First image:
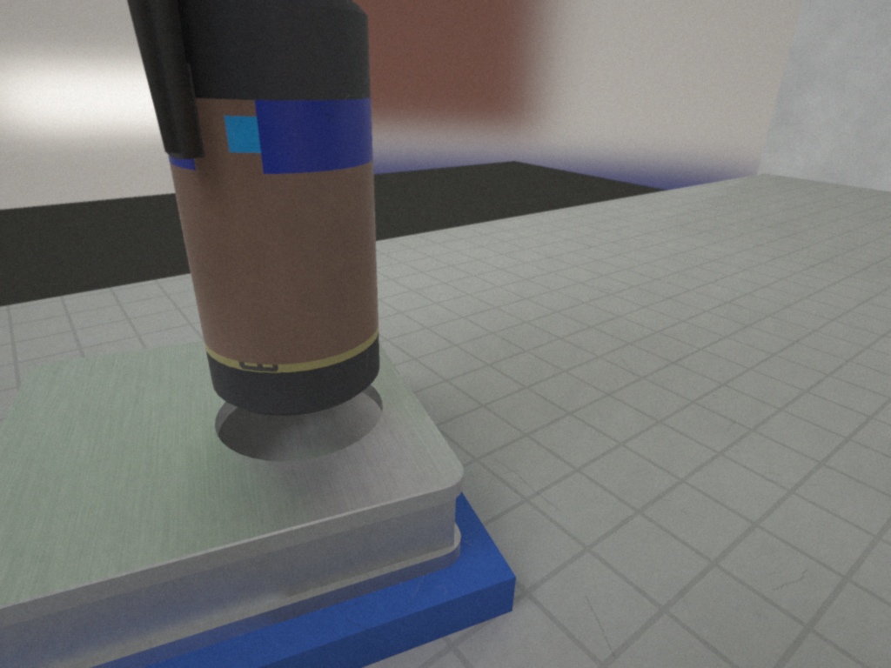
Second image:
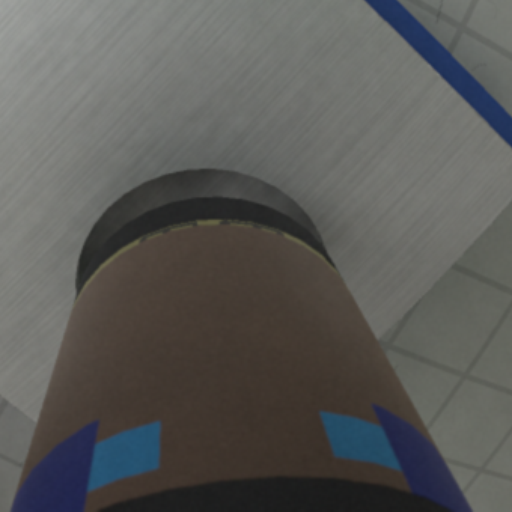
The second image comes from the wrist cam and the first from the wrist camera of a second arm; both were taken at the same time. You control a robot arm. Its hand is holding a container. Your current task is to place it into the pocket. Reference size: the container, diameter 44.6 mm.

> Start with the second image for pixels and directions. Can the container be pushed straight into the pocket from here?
Yes. It's lined up and straight, so slide it straight in.
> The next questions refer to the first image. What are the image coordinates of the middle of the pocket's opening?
(301,409)
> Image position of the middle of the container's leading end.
(299,374)
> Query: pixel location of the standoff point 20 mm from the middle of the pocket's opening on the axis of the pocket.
(294,347)
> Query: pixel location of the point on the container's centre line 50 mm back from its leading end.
(279,191)
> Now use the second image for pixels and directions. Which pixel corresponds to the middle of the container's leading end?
(209,317)
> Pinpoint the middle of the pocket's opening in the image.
(203,289)
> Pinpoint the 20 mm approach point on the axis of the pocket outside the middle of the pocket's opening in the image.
(208,340)
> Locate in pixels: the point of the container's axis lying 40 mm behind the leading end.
(225,460)
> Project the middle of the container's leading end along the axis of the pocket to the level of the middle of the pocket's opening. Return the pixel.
(206,290)
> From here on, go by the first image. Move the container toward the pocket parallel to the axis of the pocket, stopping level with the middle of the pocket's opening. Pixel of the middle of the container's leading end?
(303,408)
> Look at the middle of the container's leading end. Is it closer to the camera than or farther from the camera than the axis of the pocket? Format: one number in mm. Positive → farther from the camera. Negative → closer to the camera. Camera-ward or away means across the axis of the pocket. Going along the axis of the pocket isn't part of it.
0
